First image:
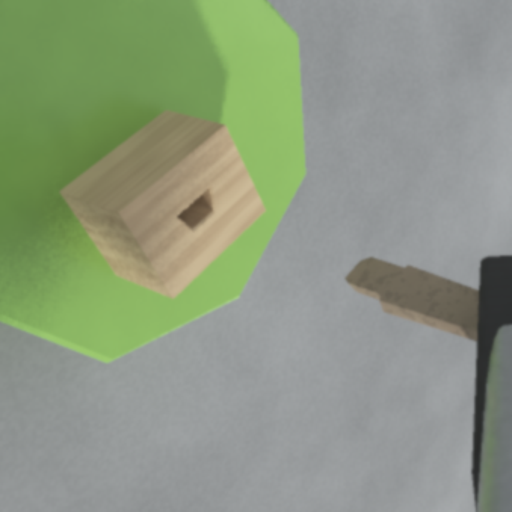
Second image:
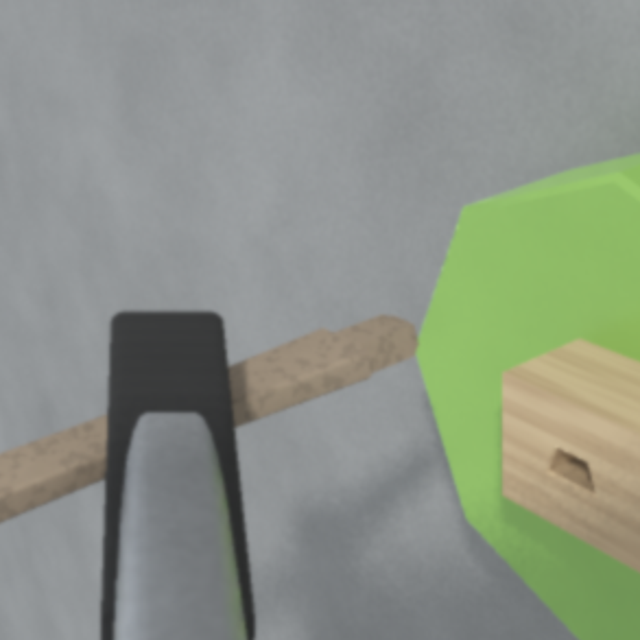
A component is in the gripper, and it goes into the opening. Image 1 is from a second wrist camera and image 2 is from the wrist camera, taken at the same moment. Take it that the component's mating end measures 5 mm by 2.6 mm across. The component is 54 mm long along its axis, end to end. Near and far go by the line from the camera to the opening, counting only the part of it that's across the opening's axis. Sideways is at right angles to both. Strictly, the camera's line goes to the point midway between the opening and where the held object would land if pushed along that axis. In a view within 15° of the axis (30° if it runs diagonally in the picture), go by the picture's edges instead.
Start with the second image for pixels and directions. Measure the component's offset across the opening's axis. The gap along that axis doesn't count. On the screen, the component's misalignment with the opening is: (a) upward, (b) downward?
(a) upward
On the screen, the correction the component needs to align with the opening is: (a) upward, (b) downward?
(b) downward
